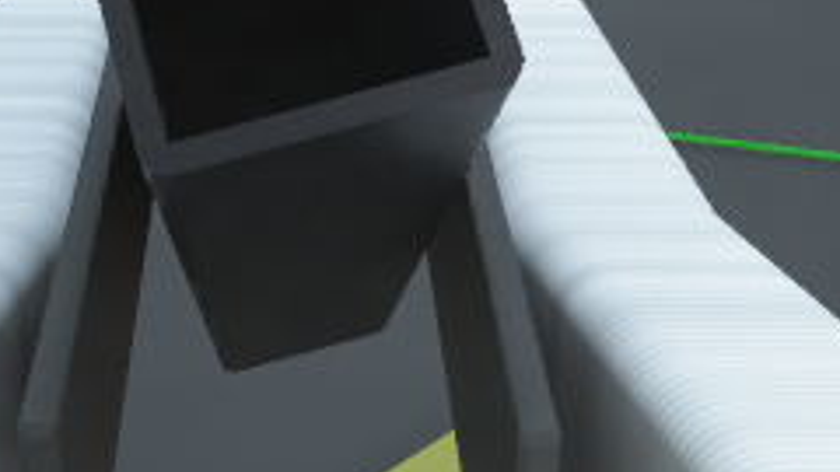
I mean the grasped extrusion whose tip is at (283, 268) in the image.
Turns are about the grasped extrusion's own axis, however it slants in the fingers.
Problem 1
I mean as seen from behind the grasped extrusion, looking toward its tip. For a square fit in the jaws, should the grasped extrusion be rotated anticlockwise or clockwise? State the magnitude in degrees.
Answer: clockwise, 16°
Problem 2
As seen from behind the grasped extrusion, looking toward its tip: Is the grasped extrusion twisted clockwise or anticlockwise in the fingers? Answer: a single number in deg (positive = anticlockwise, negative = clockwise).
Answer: 16
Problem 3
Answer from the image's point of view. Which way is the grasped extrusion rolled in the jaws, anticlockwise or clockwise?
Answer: anticlockwise
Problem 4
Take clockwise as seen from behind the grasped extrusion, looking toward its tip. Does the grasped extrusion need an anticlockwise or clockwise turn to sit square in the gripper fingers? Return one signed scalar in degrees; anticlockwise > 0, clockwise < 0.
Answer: -16
